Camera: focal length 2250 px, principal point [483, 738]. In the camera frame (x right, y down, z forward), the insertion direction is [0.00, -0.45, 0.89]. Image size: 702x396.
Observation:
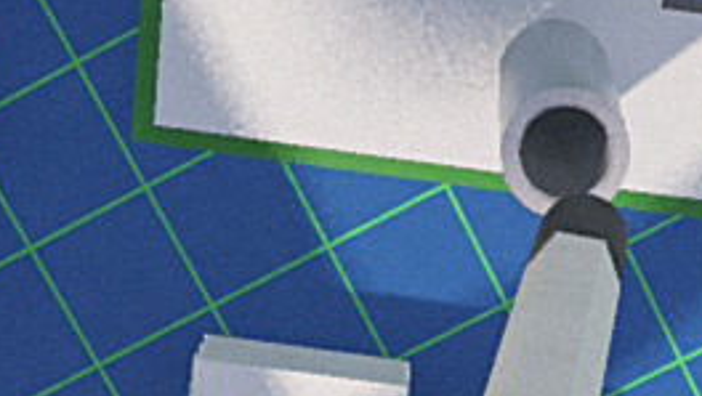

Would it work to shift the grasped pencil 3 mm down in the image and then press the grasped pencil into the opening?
Not yet. Swing the grasped pencil's rear end 6.0 degrees right, pivoting on its leading end. Then make that move, and guide it straight in.
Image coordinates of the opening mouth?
[565, 153]
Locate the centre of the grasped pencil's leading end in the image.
[583, 234]
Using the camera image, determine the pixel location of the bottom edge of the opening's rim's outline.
[564, 199]
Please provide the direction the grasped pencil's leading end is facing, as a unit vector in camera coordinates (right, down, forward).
[0.11, -0.46, 0.88]
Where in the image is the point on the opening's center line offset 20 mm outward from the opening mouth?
[572, 202]
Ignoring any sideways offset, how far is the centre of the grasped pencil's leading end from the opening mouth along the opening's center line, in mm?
Unclear from nearly end-on: probably 31 to 55 mm. A look from the side would settle it.
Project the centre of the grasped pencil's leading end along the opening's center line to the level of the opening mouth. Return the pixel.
[566, 126]
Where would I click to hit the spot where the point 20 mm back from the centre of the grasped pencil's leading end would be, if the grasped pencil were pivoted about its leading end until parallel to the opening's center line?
[594, 303]
